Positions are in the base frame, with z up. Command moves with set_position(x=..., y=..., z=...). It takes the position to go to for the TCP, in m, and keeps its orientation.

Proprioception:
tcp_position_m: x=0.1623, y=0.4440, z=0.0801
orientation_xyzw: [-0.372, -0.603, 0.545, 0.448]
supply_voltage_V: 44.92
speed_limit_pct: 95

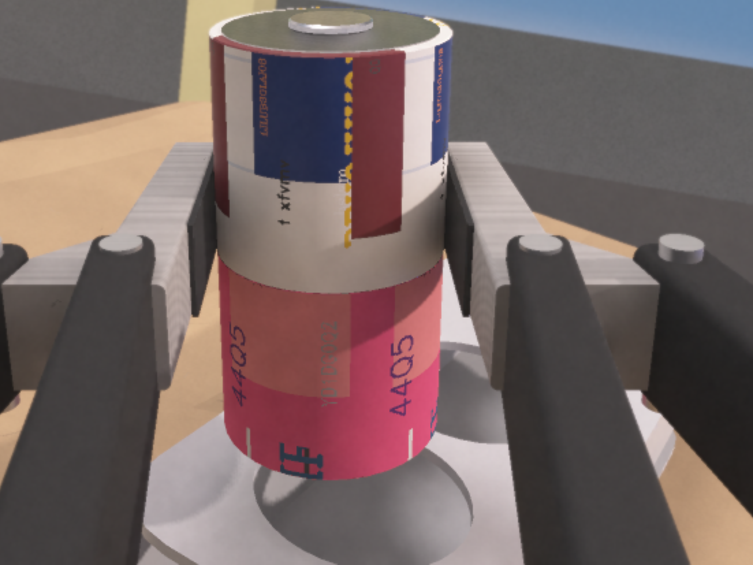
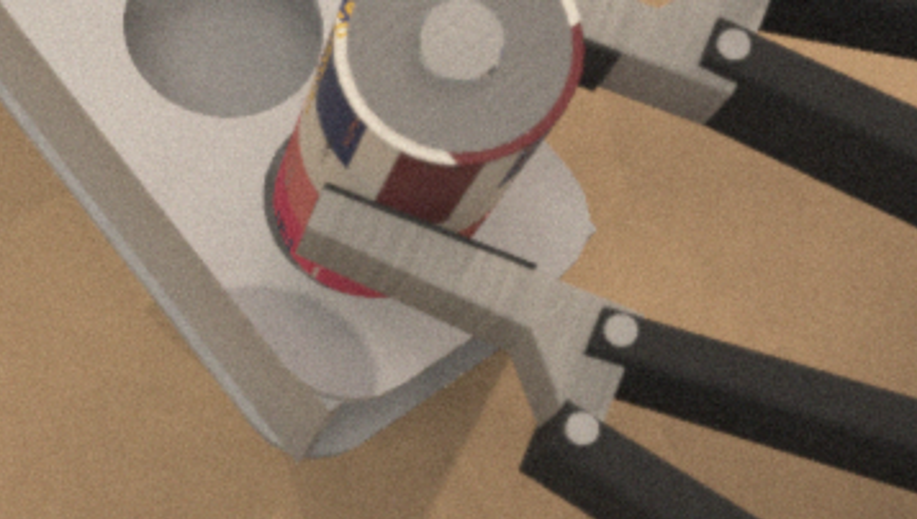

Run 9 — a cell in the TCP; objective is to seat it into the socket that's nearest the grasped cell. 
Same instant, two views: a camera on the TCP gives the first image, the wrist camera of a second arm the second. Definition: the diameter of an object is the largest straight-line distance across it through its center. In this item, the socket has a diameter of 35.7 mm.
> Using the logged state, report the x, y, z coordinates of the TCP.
x=0.1623, y=0.4440, z=0.0801
